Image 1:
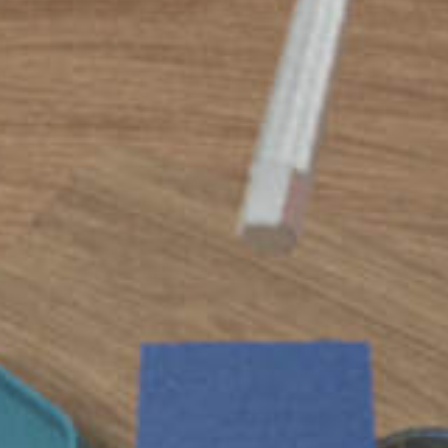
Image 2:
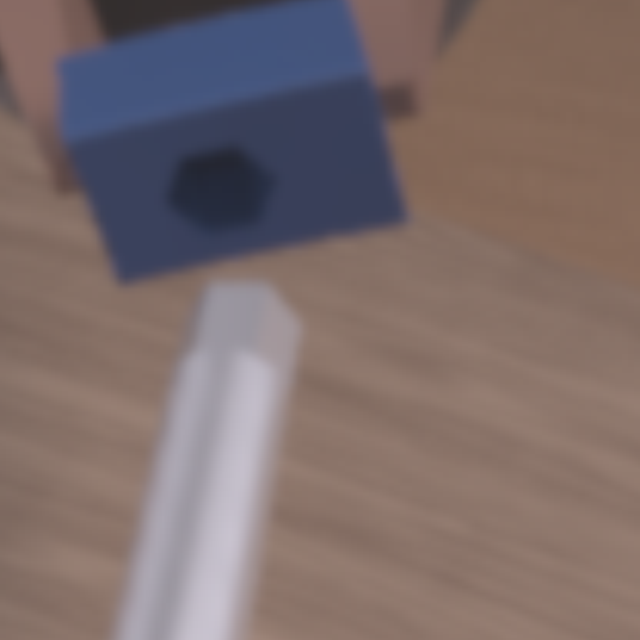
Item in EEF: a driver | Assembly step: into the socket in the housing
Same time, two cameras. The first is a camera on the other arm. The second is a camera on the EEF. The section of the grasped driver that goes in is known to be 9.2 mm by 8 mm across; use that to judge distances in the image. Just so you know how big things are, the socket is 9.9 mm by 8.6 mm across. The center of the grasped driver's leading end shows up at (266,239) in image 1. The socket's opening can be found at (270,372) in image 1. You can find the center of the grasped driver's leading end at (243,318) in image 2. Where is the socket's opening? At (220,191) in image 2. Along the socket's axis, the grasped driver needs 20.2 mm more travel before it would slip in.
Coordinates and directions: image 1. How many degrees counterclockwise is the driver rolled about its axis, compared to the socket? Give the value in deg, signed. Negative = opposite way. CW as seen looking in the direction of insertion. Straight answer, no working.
-10
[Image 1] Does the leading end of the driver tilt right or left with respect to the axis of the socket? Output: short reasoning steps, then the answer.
Leading end at (266,239)
30 mm back along its center line: (304,83)
If it were straight, that would be at (263,80)
The difference has a component of 41.0 px right
At about 6.6 px/mm, that's 41.0 / 6.6 = 6.2 mm
Its rear end leans asin(6.2 / 30) = 12° that way, so its leading end points left
So: Left
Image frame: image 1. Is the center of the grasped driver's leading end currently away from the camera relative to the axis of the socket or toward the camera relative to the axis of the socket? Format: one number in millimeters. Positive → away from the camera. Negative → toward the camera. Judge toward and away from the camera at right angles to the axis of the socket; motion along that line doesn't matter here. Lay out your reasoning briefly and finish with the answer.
Image 1: leading end at (266,239), socket at (270,372)
Image 2: leading end at (243,318), socket at (220,191)
Let g be the gap along the axis, d the offset away from image 1's camera, and s the offset to the right in image 1
s ≈ -0.2 mm
In image 1 it looks 18.1 mm out along the axis: 0.9 g - 0.43 d = 18.1
In image 2 it looks 10.6 mm out along the axis: 0.52 g + 0.85 d + 0.09 s = 10.6
Solving: g = 20.2 mm, d = 0.1 mm
So: 0.1
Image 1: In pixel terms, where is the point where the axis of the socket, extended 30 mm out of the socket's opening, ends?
(267,181)
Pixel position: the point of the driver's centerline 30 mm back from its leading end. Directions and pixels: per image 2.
(192,571)
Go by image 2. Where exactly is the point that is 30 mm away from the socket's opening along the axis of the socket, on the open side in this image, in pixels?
(251,386)
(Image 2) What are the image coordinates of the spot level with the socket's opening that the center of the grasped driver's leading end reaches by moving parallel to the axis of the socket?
(223,192)
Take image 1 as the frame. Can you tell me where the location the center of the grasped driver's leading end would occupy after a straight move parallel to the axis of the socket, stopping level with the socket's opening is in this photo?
(269,373)
